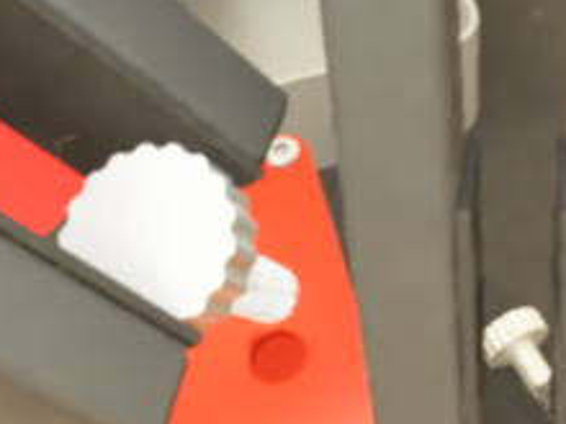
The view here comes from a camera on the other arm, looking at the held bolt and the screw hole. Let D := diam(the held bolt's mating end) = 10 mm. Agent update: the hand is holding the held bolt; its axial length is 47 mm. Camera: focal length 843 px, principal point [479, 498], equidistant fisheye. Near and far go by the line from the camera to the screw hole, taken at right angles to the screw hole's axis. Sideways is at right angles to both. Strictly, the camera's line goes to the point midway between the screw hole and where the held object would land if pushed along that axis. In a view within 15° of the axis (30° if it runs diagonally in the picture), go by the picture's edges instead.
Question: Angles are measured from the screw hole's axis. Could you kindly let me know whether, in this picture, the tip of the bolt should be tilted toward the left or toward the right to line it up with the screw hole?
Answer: The tip should be tilted toward the left.

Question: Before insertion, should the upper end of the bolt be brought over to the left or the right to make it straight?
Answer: right

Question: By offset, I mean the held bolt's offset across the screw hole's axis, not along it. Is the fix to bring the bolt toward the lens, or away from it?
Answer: Toward the lens, 4.0 mm.

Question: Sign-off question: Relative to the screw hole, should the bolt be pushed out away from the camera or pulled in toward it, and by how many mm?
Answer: In toward the camera, 4.0 mm

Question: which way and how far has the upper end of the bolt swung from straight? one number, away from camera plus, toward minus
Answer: -13°

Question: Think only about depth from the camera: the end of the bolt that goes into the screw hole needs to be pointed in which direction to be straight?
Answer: Toward the camera

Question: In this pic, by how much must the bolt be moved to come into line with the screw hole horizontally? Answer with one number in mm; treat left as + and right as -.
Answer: +4.0 mm

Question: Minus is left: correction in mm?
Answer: -4.0 mm

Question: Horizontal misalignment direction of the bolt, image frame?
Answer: right
